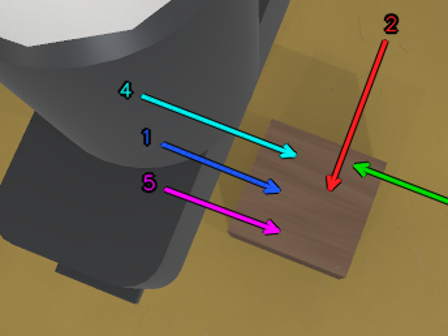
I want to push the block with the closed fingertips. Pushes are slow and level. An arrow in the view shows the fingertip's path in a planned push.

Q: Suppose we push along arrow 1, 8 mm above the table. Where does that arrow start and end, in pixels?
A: From [163, 144] to [277, 190]

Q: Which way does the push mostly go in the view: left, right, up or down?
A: right

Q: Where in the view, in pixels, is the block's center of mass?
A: [306, 200]

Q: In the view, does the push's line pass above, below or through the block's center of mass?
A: Through it

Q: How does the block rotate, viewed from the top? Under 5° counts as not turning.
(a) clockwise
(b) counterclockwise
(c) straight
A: c
